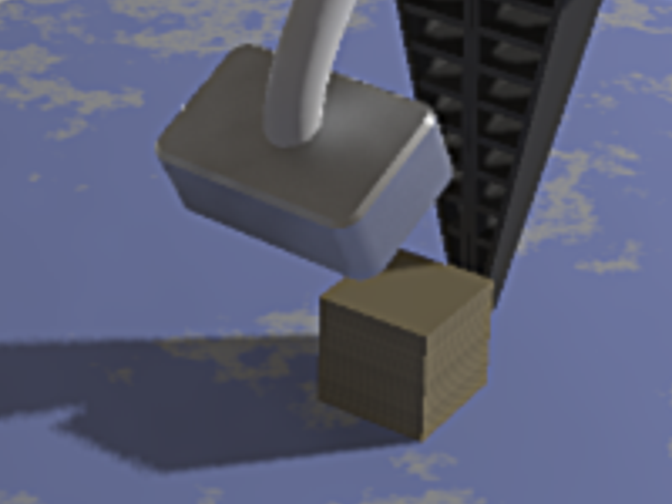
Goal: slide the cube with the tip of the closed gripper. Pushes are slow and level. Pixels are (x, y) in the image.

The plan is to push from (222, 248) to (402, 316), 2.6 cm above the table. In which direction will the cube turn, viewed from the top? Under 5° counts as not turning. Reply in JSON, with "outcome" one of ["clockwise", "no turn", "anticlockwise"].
{"outcome": "no turn"}
